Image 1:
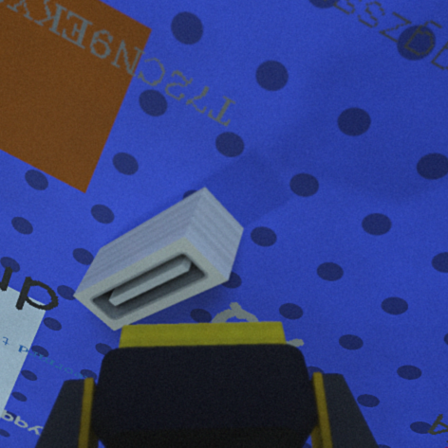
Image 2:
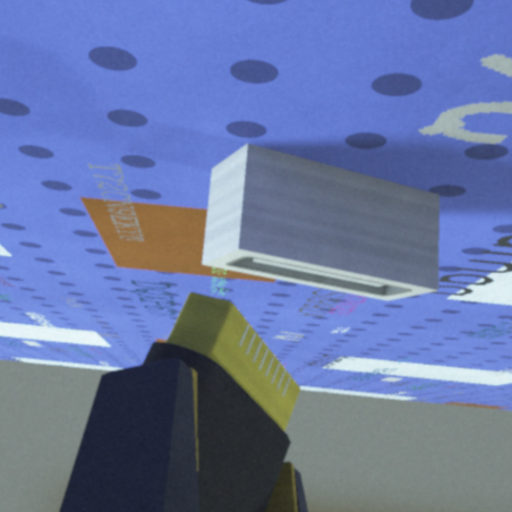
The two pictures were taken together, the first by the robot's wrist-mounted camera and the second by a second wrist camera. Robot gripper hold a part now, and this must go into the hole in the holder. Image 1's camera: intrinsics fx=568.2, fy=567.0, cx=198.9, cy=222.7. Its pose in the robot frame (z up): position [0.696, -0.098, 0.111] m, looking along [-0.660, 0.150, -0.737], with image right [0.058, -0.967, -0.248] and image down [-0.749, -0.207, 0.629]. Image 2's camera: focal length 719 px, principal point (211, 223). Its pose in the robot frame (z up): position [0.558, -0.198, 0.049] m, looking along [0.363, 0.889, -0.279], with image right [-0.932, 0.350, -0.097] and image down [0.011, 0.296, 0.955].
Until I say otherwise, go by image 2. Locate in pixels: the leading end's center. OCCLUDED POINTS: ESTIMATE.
(250, 344)
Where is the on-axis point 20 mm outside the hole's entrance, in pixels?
(315, 385)
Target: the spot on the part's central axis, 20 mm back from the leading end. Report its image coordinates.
(201, 461)
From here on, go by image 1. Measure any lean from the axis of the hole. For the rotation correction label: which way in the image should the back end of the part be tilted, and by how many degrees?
Left, 11°
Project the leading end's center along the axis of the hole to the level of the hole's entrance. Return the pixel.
(218, 286)
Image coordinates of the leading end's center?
(202, 336)
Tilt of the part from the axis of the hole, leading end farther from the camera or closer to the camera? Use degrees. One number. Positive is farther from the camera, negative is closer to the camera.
+17
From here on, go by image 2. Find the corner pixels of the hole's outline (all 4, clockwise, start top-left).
(227, 264), (247, 256), (411, 290), (384, 295)
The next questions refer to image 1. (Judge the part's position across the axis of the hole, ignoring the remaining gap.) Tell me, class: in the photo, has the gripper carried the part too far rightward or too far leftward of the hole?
It has carried it too far rightward.
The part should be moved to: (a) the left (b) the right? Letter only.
a
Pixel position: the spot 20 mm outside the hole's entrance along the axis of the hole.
(117, 351)
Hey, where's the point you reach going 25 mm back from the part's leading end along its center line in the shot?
(204, 425)
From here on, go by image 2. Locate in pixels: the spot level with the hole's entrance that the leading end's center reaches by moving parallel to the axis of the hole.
(258, 252)
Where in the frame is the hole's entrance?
(321, 277)
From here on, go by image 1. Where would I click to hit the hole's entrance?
(145, 288)
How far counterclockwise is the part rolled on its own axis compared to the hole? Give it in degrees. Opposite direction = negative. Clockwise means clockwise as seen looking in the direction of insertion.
-39
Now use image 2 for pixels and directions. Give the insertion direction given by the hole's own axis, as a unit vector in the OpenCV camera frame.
[0.10, -0.96, 0.28]
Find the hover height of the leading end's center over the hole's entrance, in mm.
15.6 mm
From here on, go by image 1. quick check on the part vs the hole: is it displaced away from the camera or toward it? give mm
toward the camera, 10.5 mm
